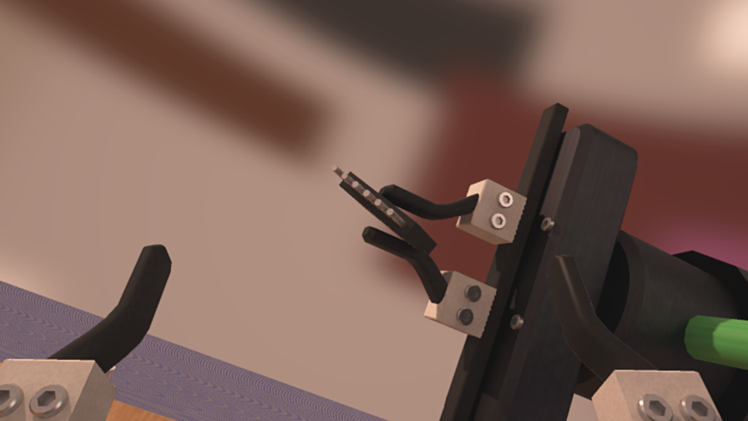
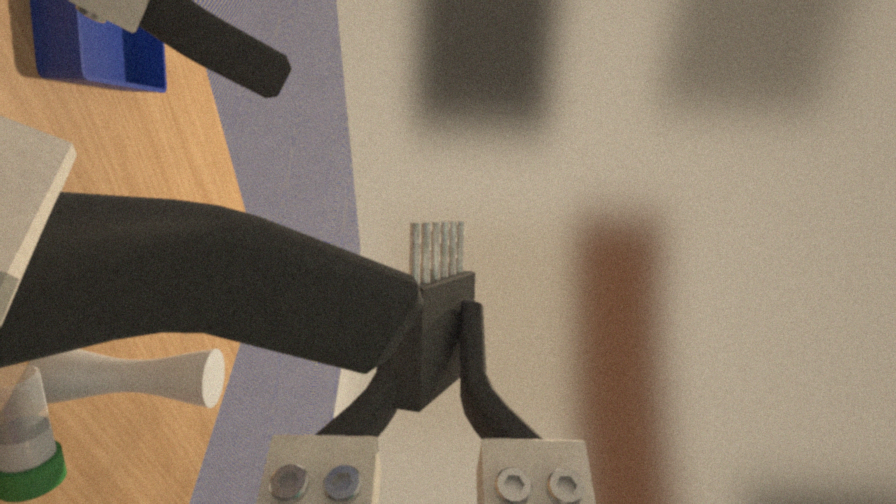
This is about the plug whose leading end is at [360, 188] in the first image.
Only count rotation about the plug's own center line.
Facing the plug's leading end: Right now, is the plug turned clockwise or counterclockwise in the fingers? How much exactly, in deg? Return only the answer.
Clockwise, 21 degrees
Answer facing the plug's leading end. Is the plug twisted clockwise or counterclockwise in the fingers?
Clockwise
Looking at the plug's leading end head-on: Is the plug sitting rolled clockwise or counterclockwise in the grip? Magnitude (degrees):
Clockwise, 21 degrees
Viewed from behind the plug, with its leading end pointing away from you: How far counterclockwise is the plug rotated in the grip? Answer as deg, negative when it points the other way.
21
